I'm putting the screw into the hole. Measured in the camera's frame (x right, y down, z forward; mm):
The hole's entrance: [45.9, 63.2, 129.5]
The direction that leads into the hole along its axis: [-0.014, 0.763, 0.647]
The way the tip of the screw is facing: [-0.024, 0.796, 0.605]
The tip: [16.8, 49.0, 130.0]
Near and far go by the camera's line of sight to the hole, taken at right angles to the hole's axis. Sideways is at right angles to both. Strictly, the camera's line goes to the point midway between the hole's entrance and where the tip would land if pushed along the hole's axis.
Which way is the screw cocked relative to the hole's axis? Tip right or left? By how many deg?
right, 0.9°
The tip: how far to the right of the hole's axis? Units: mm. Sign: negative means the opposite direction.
-30
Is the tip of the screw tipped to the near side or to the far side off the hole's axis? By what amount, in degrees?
near side, 3.0°
